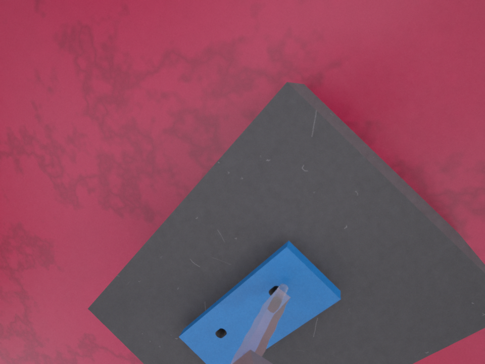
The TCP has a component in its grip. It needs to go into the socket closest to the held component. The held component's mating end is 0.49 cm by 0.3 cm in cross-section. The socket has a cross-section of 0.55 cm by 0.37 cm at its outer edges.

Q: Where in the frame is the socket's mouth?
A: (275, 291)
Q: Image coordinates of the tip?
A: (282, 288)
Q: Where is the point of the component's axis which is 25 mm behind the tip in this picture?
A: (253, 345)
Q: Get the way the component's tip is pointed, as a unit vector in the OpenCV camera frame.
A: [0.45, -0.38, 0.81]
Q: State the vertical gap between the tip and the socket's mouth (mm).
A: 2 mm
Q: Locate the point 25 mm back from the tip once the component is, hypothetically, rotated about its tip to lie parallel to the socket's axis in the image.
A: (268, 341)
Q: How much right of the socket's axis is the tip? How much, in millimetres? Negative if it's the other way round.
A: 2
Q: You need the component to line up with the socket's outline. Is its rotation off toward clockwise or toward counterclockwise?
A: It's off toward counterclockwise.
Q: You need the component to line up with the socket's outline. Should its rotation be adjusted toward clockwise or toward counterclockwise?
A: It should be adjusted toward clockwise.
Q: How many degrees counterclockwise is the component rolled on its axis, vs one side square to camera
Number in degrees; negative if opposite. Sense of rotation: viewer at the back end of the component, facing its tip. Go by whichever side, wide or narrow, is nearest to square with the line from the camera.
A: -10.2
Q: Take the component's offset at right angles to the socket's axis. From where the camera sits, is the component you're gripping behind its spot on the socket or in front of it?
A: In front
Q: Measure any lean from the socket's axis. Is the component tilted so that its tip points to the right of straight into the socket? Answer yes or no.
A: yes
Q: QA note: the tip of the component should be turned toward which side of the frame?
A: Left
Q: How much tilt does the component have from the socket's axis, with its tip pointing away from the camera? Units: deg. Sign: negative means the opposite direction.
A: -9.5
